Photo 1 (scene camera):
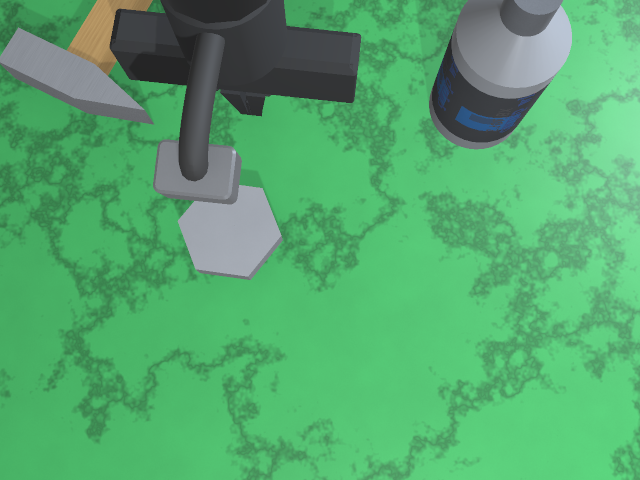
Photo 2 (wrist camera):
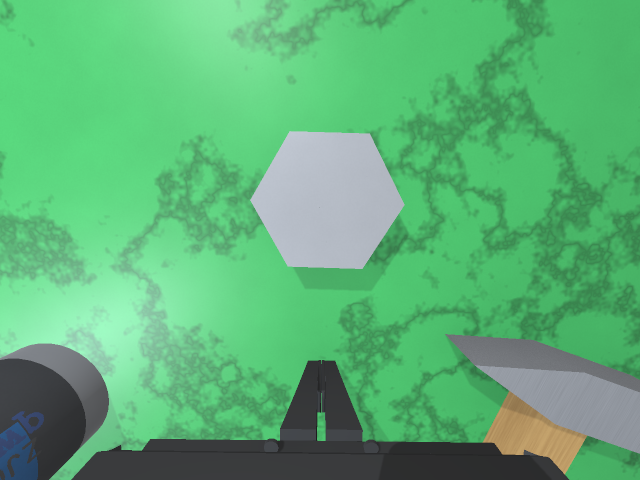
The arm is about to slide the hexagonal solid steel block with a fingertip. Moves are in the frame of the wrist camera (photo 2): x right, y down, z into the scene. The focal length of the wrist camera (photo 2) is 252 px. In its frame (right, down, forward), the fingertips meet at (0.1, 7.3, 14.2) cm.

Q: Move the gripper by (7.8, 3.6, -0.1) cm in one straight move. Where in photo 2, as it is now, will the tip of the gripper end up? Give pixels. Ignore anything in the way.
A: (459, 433)

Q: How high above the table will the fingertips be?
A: 1.0 cm

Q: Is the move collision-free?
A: Yes
